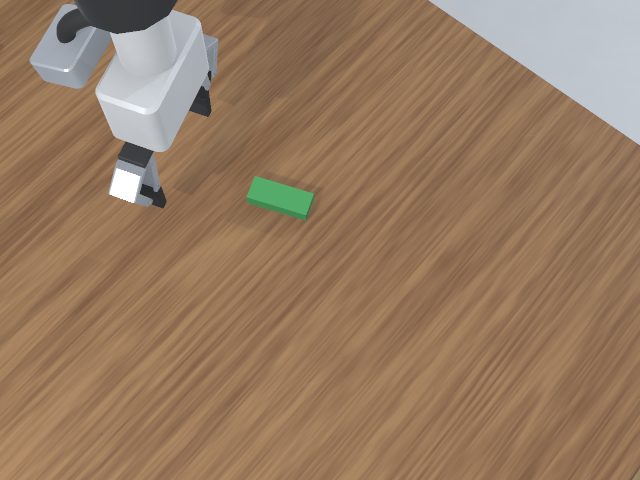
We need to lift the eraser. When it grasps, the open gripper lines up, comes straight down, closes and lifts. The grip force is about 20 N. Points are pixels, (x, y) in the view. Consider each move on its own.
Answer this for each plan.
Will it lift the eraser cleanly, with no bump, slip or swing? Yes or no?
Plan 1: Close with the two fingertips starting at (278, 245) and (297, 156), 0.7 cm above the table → Yes
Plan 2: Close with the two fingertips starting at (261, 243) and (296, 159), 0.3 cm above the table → Yes
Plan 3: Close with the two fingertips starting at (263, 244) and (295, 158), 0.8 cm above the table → Yes
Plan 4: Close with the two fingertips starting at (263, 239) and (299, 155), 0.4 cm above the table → Yes
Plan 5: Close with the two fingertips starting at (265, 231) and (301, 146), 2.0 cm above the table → No
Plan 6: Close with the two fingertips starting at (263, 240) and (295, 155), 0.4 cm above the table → Yes
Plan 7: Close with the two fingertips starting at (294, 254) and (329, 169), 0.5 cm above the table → Yes
